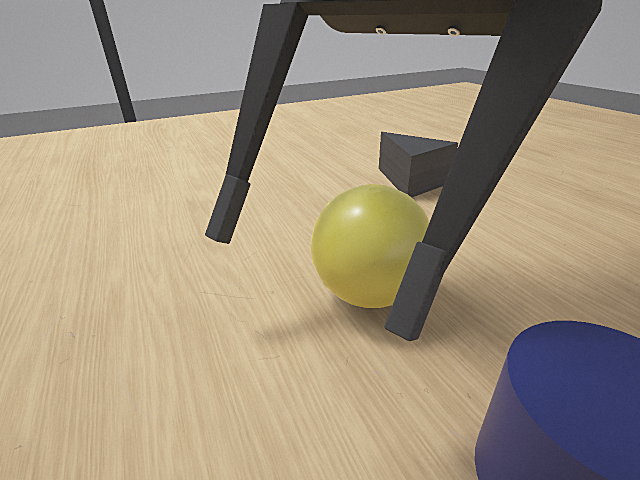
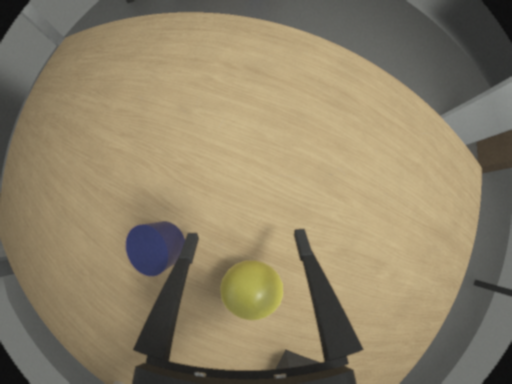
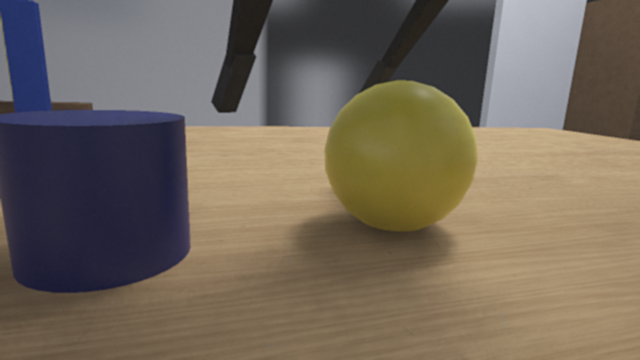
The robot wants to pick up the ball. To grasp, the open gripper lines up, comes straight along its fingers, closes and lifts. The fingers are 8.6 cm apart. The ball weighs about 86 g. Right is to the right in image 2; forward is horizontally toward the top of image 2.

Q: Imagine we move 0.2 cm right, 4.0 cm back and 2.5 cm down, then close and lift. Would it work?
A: Yes.

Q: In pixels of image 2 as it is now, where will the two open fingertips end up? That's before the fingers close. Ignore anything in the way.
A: (208, 268) and (289, 265)

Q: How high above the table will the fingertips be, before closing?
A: 2.5 cm
